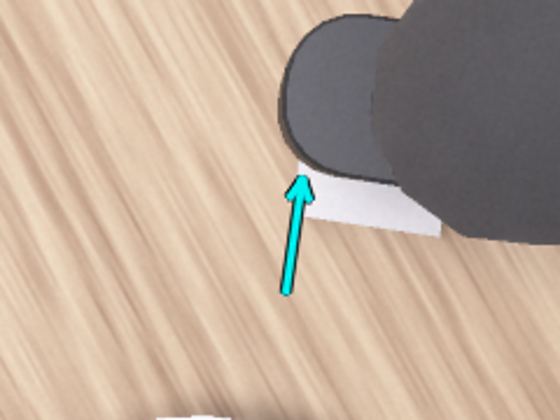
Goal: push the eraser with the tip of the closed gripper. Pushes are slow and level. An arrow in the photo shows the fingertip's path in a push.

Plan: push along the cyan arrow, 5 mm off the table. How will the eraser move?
It slides, and turns clockwise by about 35° (seen from above).
